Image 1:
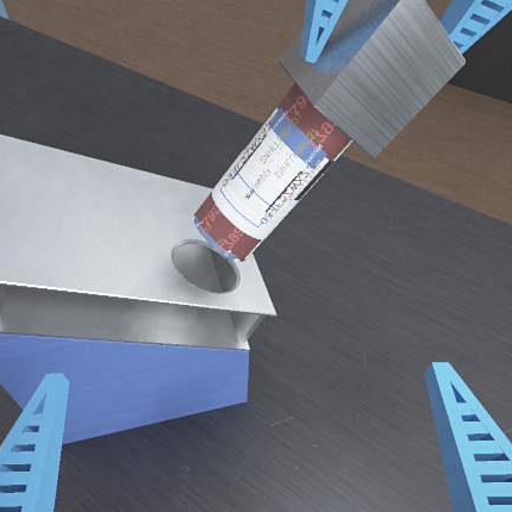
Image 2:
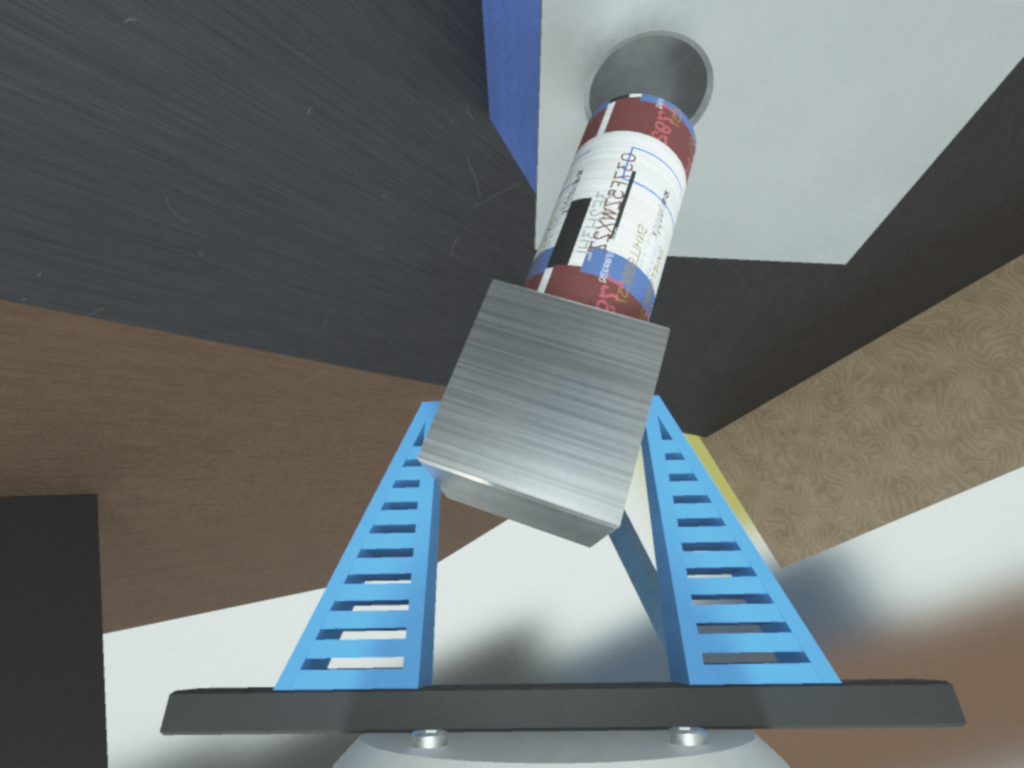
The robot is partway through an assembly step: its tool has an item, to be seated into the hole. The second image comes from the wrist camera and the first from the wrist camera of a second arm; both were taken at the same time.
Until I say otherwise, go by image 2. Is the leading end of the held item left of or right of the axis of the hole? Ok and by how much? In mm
2.8 mm left

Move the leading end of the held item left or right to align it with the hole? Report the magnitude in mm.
2.8 mm right

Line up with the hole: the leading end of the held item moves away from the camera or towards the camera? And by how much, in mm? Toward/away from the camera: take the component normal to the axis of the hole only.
3.6 mm towards

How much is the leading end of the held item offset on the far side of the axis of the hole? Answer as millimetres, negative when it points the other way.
3.6

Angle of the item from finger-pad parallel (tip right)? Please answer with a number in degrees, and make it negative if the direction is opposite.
20

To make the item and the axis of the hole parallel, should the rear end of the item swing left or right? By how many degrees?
15° right

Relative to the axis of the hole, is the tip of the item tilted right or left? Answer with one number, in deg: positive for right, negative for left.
15
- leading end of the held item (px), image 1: (221, 236)
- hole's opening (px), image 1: (206, 265)
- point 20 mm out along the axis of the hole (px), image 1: (225, 231)
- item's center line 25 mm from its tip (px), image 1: (258, 191)
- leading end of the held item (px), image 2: (638, 145)
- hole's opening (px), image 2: (646, 97)
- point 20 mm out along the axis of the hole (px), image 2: (649, 148)
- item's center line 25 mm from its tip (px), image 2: (614, 216)
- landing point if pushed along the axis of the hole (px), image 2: (636, 111)
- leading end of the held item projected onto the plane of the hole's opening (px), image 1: (208, 259)

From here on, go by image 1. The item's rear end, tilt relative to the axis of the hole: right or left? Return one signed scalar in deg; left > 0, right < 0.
-10

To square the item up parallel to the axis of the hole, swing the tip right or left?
right
